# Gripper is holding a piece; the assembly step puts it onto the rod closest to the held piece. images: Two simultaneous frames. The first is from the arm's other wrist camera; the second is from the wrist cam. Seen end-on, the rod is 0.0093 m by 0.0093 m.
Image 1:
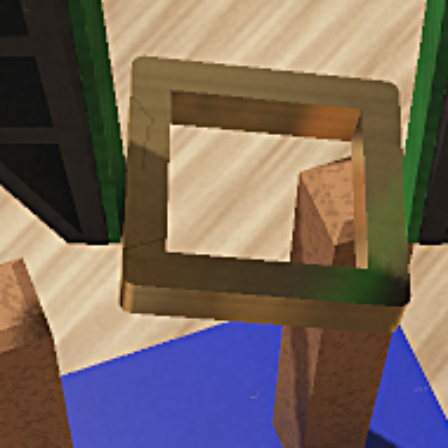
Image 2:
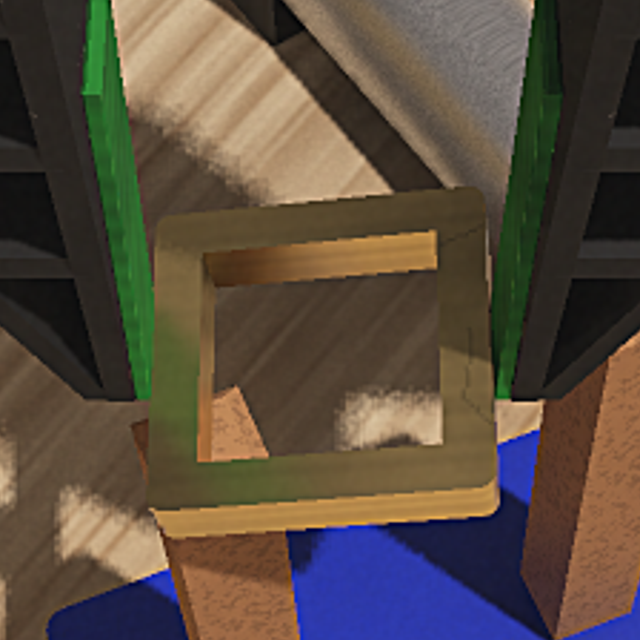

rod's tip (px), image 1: (361, 186)
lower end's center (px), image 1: (259, 209)
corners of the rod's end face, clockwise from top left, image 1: (318, 170), (377, 152), (403, 202), (344, 221)
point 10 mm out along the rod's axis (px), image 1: (372, 122)
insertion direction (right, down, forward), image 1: [-0.04, 0.41, 0.91]
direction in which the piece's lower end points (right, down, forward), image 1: [-0.15, 0.43, 0.89]
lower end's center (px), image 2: (327, 378)
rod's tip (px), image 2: (201, 441)
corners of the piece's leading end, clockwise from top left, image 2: (170, 252), (487, 222), (500, 516), (161, 540)
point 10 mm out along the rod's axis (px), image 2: (187, 372)
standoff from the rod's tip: 2.0 mm
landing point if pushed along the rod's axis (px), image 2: (328, 391)
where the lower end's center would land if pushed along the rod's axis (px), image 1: (259, 220)
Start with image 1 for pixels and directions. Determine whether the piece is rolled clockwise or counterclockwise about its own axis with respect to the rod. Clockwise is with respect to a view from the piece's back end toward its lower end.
clockwise
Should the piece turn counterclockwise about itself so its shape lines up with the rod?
yes
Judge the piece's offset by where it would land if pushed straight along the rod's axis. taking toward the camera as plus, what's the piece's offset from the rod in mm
+5.5 mm
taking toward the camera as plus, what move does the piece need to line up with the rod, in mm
-5.5 mm
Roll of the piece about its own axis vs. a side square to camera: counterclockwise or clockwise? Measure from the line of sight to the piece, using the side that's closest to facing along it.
counterclockwise
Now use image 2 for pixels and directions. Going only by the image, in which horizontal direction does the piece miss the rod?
Rightward
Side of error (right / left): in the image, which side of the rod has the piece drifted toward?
Right
